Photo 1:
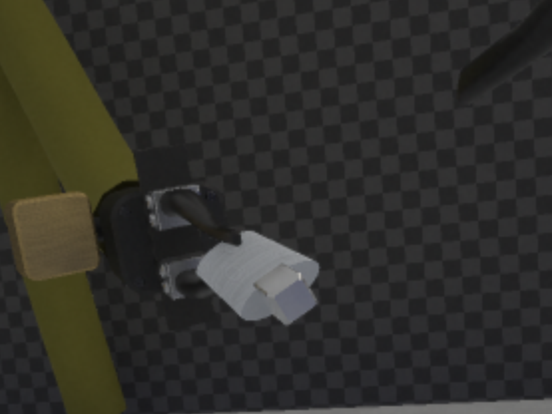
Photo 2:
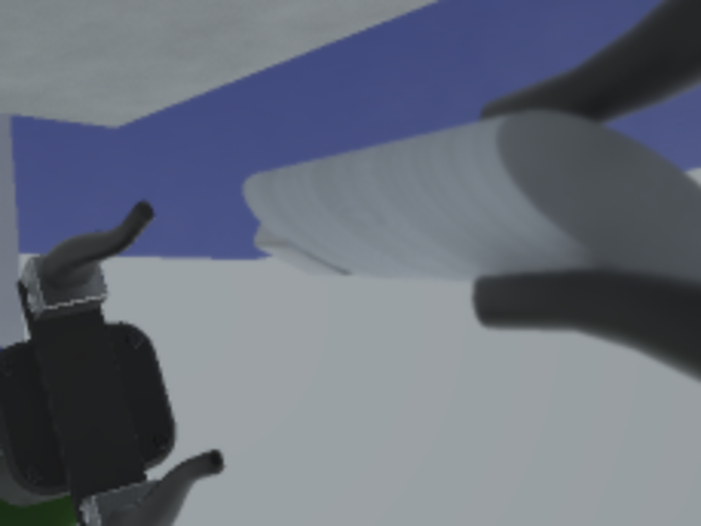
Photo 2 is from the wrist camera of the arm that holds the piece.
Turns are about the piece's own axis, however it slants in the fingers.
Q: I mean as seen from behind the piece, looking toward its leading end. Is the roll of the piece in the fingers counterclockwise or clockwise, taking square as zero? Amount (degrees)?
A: 24 degrees clockwise

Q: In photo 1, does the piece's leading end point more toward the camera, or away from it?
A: Toward
